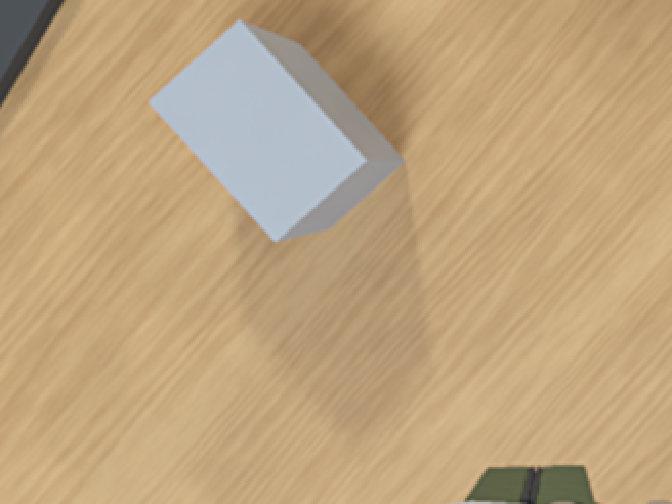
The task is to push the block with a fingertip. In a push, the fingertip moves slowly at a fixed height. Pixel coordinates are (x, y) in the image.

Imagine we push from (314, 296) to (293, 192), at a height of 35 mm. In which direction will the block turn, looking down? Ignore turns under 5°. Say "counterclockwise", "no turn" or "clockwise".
no turn
